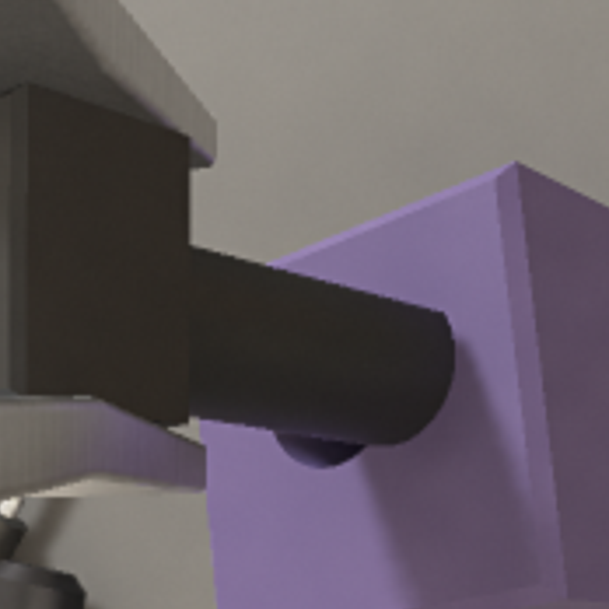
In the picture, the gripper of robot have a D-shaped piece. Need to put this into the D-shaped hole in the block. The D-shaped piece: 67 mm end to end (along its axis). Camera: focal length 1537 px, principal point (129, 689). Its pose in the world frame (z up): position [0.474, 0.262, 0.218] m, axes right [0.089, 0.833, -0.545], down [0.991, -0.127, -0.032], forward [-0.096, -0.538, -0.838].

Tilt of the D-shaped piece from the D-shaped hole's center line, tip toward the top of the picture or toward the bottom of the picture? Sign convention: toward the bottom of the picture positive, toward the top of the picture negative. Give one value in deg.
-2

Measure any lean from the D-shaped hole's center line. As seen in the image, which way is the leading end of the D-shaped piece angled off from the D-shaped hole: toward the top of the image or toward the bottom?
top

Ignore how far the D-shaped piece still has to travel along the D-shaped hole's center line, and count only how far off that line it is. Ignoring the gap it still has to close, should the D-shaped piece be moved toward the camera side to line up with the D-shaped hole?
No

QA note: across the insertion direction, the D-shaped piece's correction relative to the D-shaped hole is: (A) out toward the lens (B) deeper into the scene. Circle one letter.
B

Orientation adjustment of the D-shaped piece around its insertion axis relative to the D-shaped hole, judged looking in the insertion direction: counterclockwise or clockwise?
counterclockwise

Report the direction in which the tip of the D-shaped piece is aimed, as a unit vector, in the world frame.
[-0.01, 0.24, -0.97]

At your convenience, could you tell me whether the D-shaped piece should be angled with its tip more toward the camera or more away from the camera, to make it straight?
Away

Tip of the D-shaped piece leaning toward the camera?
Yes

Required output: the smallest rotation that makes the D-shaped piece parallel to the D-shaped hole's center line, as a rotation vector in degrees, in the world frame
[-3, -1, 0]
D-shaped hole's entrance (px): (327, 392)
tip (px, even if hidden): (395, 369)
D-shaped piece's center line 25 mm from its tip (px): (249, 337)
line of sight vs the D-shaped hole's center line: 38°
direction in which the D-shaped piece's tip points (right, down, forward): [0.73, -0.01, 0.68]
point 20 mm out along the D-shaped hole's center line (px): (219, 365)
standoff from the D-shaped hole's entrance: 1 mm
